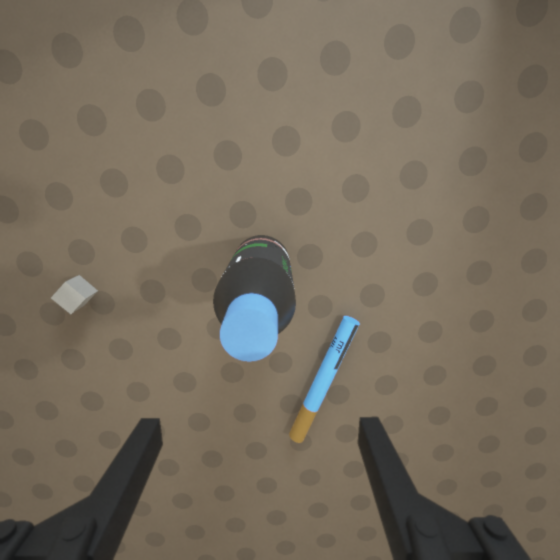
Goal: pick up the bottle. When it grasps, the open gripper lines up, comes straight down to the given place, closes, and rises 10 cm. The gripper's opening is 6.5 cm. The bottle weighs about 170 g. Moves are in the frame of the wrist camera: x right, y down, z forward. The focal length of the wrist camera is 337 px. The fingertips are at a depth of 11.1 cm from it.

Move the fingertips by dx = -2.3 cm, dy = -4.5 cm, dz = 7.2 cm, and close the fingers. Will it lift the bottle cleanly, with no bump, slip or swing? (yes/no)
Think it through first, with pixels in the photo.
Open fingertips: [166, 289] and [286, 288]
Their height above the table: 12.2 cm
Way in: clear.
The fingers overlap it by 2.6 cm from their tips.
They only catch its edge, so the first finger pushes it aside.
Answer: no

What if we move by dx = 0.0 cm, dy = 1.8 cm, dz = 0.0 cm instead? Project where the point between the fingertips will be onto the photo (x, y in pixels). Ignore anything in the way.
[260, 486]

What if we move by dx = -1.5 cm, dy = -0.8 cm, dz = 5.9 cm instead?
[236, 362]
